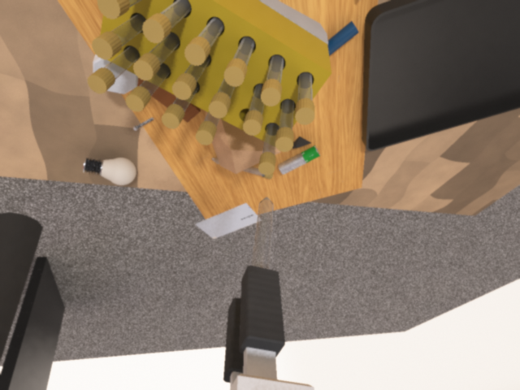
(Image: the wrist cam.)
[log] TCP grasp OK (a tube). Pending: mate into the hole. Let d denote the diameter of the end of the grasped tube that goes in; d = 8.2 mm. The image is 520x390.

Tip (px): (266, 198)
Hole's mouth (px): (246, 115)
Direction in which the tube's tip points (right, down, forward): [0.09, -0.54, 0.84]
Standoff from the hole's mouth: 62.3 mm
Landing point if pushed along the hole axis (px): (274, 139)
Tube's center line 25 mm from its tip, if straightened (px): (262, 231)
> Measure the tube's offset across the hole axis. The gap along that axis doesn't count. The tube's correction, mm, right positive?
-23.0 mm
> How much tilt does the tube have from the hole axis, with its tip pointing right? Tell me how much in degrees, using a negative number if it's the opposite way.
0
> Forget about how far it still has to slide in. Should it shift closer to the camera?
Yes
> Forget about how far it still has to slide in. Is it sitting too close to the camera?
No
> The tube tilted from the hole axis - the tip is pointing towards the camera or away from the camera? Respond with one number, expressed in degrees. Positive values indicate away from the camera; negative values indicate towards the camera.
11
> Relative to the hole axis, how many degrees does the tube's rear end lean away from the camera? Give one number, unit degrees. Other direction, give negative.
-11
